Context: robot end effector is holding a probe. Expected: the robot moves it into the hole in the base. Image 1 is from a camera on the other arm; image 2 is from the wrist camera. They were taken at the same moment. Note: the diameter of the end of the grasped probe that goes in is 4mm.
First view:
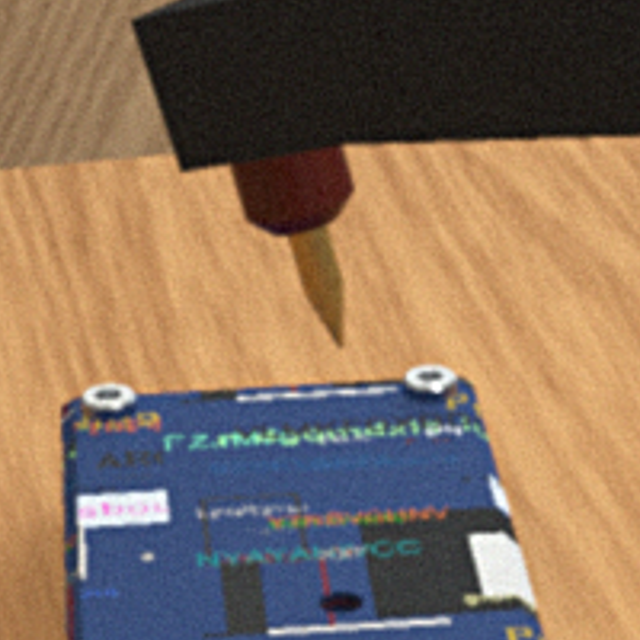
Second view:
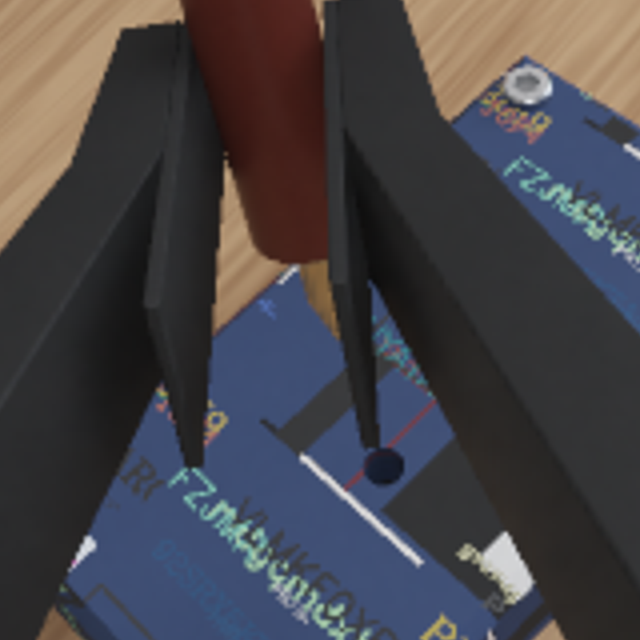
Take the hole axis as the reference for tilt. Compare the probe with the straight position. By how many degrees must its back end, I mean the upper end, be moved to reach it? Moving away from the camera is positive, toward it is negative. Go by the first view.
-7.1°

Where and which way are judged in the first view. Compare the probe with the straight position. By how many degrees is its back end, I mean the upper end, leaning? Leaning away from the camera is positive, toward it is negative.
+7.1°

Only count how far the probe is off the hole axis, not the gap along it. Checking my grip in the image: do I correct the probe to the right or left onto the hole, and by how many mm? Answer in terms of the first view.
Left, 1 mm

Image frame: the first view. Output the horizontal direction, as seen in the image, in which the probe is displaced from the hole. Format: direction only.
right

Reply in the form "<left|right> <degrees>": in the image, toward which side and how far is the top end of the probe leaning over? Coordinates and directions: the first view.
left 13.7

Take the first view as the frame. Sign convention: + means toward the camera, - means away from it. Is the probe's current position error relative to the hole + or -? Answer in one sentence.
The error is +.

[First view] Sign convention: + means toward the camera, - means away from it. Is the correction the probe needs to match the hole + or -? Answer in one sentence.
The correction is -.
